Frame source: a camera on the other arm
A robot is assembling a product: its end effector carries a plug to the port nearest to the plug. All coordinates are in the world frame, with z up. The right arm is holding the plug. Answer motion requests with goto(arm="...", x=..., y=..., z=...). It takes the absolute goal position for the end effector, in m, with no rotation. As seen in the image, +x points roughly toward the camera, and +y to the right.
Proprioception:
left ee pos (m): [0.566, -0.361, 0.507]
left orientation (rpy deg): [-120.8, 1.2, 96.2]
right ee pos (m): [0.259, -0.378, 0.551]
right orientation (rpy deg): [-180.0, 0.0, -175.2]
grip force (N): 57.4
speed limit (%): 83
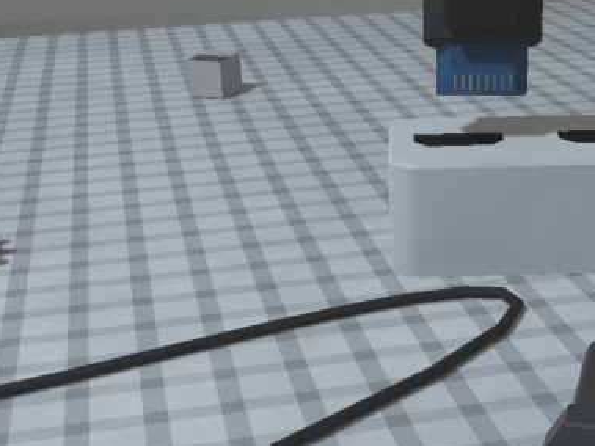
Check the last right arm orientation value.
[-180.0, 0.0, -175.2]
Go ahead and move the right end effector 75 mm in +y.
goto(arm="right", x=0.259, y=-0.303, z=0.551)
